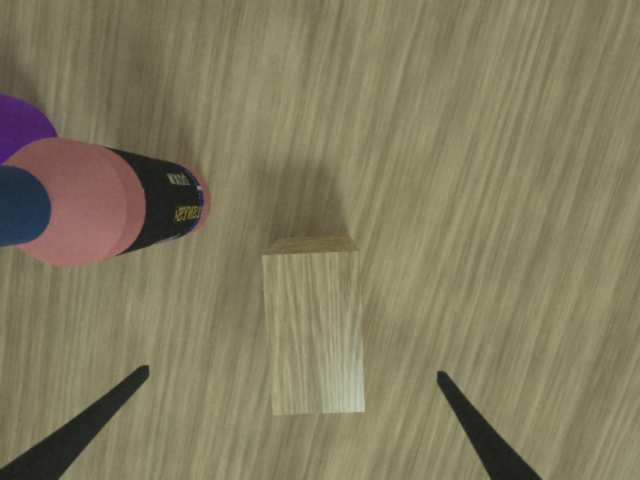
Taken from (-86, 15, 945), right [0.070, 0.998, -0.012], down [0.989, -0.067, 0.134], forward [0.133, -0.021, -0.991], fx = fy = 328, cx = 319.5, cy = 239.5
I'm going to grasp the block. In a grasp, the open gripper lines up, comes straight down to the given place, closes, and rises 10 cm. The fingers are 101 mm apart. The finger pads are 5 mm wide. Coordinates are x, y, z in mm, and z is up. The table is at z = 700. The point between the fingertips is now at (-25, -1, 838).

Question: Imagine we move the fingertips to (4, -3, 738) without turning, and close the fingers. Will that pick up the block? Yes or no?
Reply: Yes

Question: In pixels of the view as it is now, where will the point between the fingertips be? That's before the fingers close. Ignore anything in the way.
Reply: (306, 334)

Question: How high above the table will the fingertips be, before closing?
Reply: 38 mm
